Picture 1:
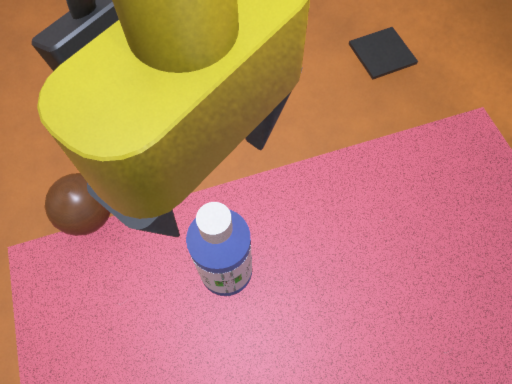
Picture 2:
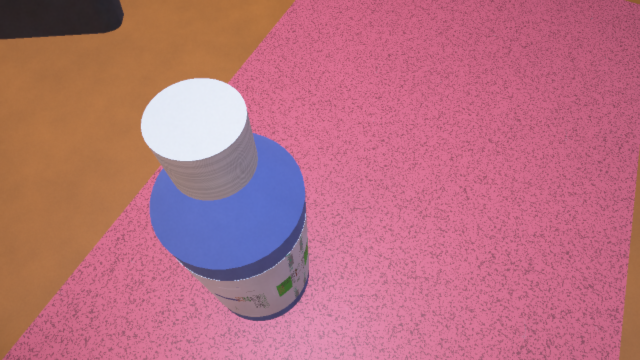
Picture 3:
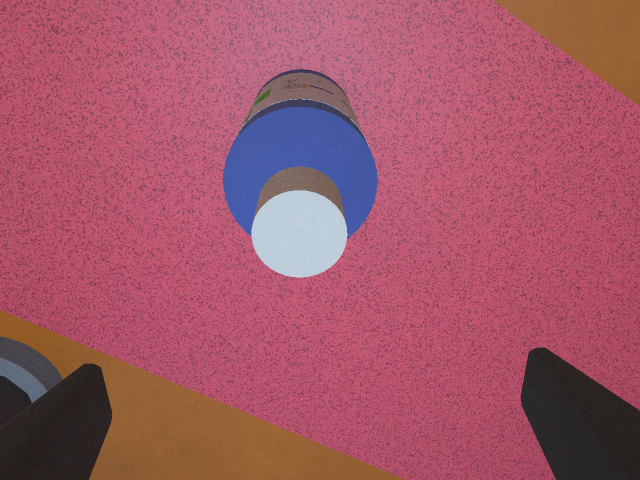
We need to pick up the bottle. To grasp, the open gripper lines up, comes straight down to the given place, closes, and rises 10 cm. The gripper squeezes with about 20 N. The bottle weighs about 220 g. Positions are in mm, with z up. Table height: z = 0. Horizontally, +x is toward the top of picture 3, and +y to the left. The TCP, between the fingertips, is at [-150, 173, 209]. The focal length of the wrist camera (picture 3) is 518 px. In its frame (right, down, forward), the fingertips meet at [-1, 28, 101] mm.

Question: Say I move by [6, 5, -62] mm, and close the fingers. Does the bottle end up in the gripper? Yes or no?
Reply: Yes

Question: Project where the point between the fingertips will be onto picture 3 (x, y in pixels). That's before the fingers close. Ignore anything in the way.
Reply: [295, 225]

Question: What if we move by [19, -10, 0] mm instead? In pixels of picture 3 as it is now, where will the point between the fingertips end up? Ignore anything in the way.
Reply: [374, 300]

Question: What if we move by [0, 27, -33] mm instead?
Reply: [206, 295]

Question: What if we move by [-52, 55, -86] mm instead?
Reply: [170, 341]

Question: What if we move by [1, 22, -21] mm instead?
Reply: [217, 319]

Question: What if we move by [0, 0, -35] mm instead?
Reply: [313, 290]

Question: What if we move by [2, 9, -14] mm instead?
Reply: [272, 333]

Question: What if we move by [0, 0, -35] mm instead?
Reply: [313, 290]
